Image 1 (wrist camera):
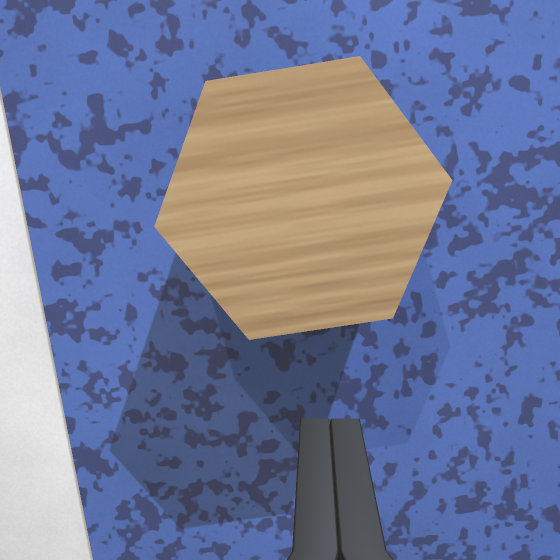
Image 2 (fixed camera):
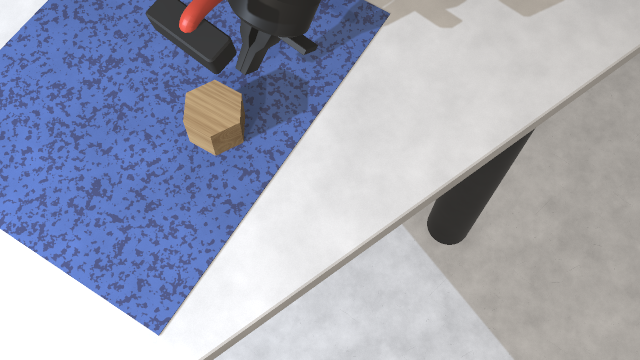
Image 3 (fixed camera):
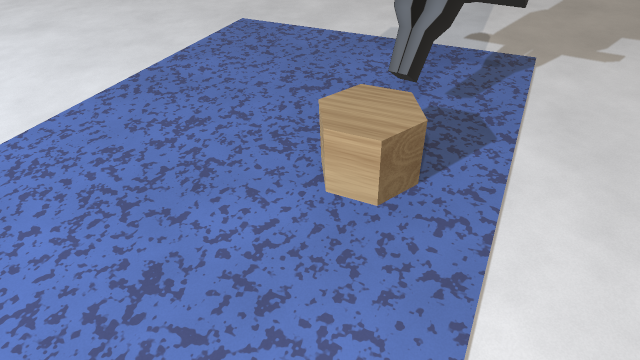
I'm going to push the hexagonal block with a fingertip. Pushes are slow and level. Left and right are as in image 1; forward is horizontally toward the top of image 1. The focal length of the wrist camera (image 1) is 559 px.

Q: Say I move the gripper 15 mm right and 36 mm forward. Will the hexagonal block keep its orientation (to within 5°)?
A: No.
